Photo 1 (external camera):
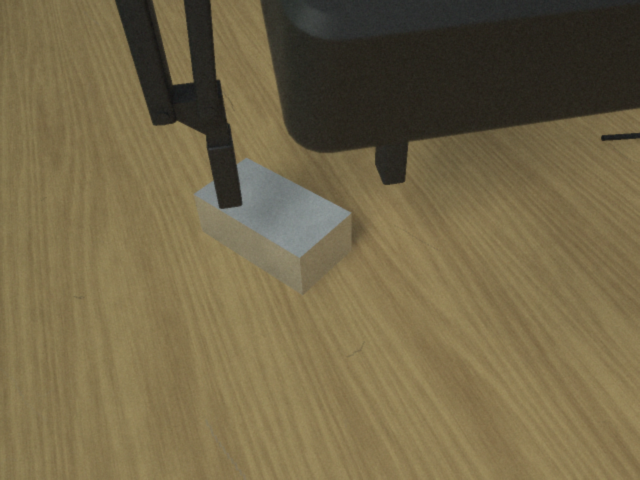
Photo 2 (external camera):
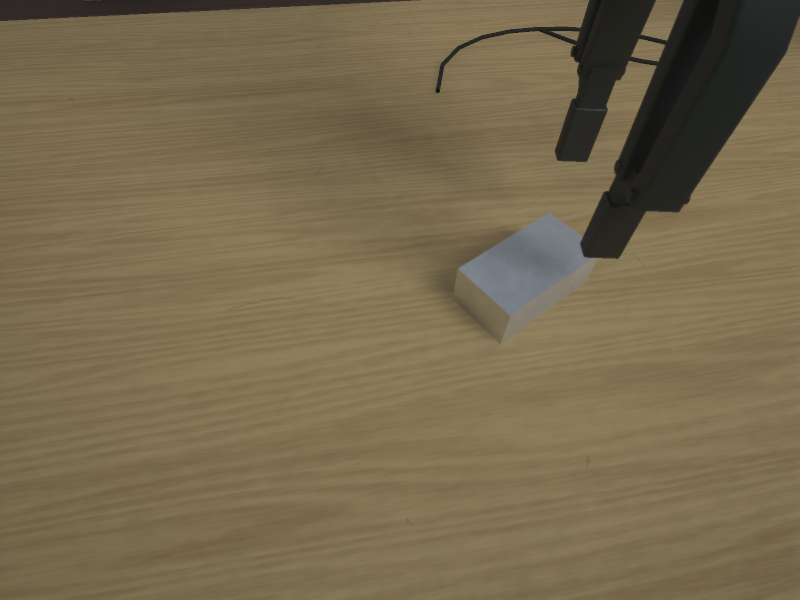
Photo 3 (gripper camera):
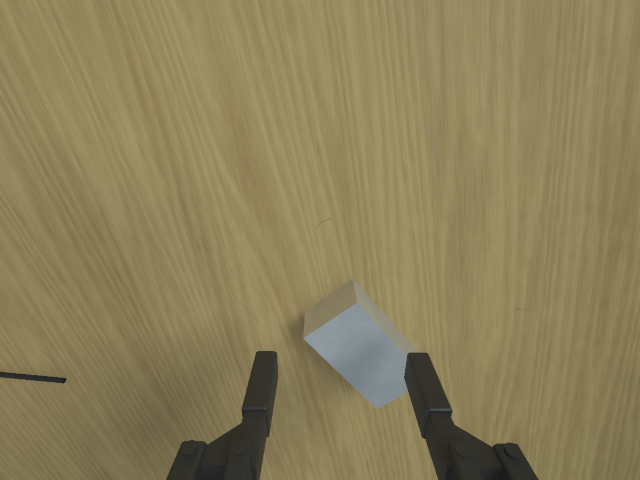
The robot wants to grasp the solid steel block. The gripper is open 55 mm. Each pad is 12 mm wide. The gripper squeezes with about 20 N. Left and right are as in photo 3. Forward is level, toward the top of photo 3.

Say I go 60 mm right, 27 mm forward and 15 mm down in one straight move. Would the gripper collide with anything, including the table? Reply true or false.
false
